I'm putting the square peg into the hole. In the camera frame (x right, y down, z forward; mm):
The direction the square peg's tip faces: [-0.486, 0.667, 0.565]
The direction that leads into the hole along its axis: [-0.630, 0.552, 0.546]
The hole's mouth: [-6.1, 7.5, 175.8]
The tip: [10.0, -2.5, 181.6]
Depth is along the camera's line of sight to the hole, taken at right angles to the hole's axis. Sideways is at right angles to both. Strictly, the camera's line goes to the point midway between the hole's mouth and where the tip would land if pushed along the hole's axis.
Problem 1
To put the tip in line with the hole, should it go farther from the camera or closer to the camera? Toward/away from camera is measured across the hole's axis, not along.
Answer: Closer
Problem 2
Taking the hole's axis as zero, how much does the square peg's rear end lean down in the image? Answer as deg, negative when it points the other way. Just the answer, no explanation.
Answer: -10
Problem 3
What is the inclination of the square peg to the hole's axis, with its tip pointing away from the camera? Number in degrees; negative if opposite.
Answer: 2
